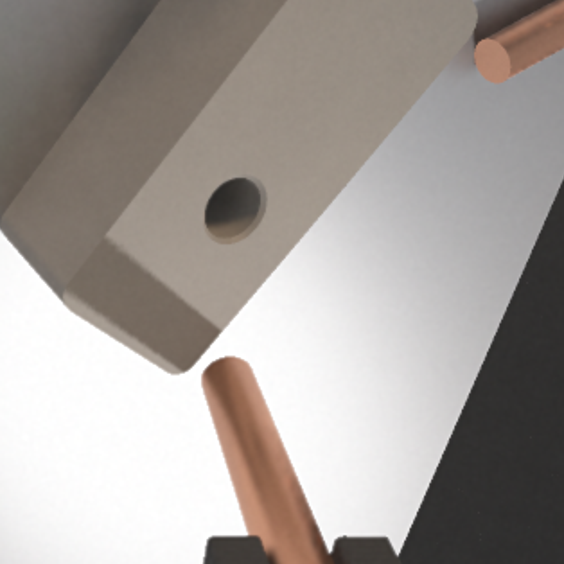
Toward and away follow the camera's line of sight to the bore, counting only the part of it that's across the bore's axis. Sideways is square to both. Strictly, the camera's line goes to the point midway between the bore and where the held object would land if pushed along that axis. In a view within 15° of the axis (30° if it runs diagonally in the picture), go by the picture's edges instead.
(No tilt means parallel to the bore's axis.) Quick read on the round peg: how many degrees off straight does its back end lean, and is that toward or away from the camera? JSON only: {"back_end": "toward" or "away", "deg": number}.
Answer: {"back_end": "toward", "deg": 15}
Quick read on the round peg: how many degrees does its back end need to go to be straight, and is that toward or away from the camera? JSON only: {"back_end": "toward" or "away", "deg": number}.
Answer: {"back_end": "away", "deg": 15}
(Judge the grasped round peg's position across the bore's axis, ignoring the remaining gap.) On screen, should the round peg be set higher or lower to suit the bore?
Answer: higher
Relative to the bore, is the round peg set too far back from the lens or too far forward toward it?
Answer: Too far back from the lens, 27.0 mm.
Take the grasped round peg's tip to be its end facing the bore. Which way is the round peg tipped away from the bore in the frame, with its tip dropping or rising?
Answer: rising
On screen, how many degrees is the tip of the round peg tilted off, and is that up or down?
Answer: 13°, up
